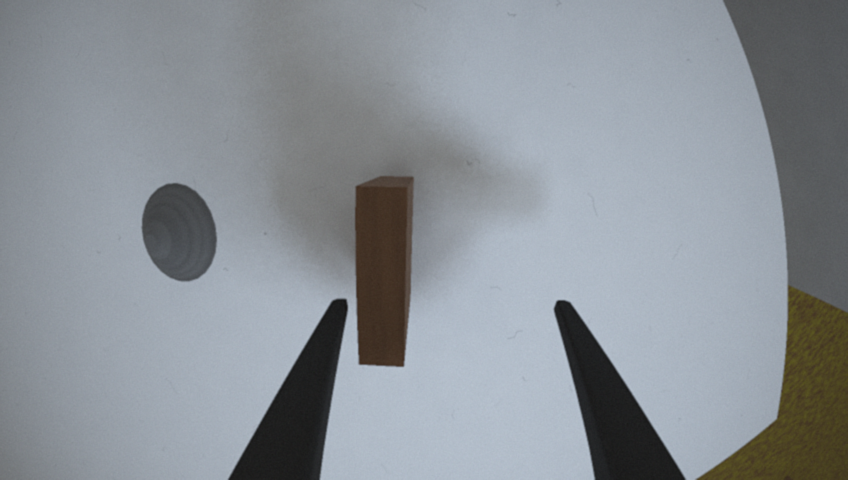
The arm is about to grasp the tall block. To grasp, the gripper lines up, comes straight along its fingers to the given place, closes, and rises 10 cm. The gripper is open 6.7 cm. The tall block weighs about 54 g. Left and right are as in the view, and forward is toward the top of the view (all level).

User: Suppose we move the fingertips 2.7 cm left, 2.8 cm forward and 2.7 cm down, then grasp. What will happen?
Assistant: It's held firmly, and lifts cleanly.

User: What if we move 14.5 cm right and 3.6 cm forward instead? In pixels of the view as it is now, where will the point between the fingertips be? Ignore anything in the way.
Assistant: (782, 206)

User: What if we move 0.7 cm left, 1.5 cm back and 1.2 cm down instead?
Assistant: (431, 333)

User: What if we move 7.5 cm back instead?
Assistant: (446, 471)

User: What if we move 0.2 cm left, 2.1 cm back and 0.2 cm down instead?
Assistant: (446, 360)
